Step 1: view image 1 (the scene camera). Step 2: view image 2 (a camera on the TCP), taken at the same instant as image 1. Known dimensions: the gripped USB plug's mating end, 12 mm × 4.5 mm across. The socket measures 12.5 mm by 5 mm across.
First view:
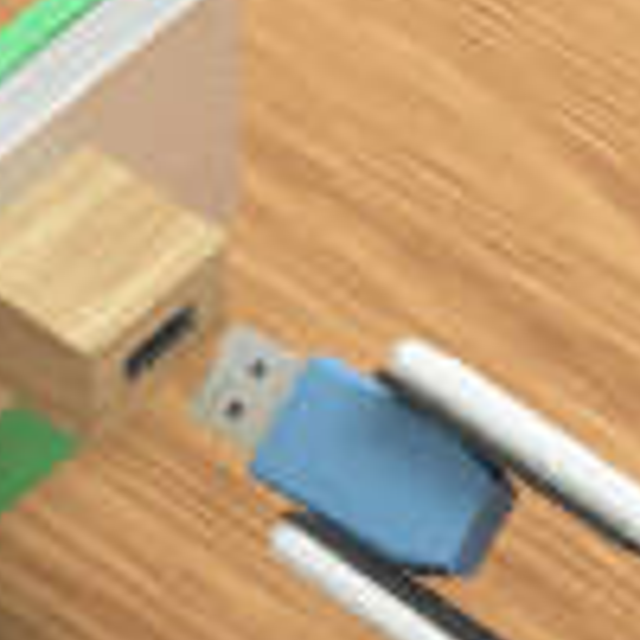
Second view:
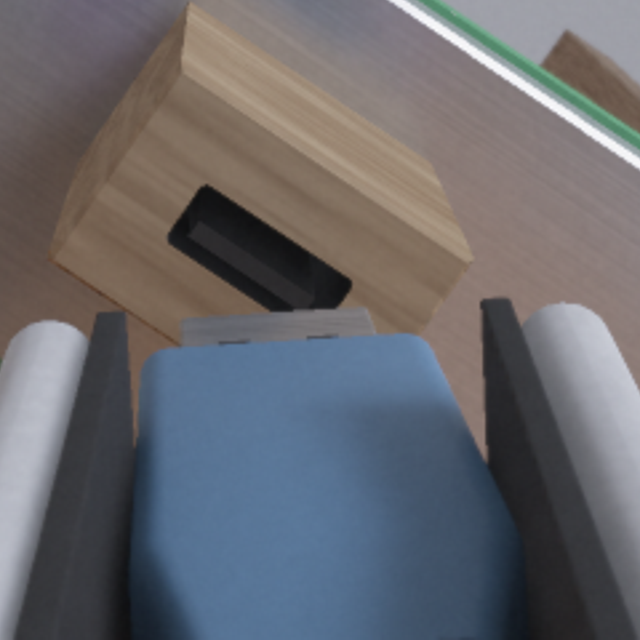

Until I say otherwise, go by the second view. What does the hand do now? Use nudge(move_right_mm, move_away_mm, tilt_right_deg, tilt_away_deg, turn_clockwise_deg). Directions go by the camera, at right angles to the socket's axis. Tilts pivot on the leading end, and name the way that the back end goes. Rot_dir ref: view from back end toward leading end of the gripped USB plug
nudge(-0.6, -3.0, -2, 3, 37)
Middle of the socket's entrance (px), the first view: x=160, y=342
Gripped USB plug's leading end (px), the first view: x=217, y=371
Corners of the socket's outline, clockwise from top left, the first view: x=123, y=359, x=195, y=297, x=196, y=326, x=123, y=388
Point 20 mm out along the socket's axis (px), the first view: x=292, y=430
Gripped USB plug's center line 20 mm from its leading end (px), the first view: x=350, y=451
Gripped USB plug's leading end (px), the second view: x=275, y=346
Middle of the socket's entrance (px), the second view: x=259, y=261
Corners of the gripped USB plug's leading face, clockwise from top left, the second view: x=178, y=317, x=367, y=305, x=371, y=375, x=183, y=387
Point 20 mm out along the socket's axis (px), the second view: x=267, y=397
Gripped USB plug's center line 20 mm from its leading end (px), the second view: x=302, y=492
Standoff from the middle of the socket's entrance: 6.7 mm
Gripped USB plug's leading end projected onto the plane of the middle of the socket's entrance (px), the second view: x=271, y=304
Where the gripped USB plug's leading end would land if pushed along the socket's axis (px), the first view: x=173, y=342
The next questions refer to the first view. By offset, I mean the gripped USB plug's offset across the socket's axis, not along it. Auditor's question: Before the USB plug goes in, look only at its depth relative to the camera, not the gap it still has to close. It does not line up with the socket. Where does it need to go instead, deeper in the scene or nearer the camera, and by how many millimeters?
Nearer the camera, 3.0 mm
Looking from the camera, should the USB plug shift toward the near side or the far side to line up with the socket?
Near side
